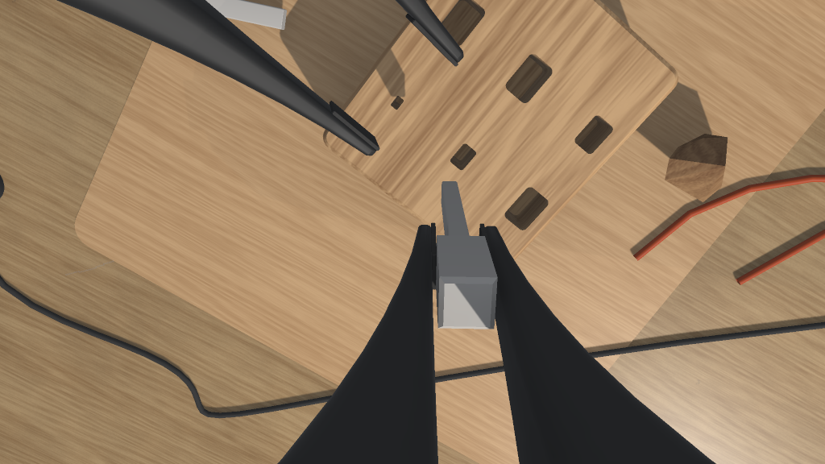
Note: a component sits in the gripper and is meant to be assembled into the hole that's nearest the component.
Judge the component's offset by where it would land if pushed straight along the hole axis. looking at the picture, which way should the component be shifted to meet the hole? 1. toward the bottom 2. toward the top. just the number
2
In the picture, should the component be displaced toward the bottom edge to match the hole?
No
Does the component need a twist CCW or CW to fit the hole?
It needs a 38° twist CW.
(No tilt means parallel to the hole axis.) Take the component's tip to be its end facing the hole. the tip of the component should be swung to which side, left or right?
right
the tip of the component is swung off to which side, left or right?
left
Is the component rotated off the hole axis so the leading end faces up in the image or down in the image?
up
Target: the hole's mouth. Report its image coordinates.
(463, 156)
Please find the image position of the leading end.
(449, 192)
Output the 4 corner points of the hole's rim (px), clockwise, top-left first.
(464, 142), (477, 152), (461, 171), (449, 161)
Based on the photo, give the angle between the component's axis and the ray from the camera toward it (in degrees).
15
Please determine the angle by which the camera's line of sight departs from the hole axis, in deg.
10
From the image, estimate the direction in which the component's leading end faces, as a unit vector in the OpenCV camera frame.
[0.02, -0.32, 0.95]
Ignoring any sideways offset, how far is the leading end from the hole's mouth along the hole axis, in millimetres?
Unclear when looking along the axis: about 17 to 40 mm. A side view would help.
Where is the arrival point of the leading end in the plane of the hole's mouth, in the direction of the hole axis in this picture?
(448, 175)
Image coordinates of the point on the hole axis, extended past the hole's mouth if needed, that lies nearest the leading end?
(465, 171)
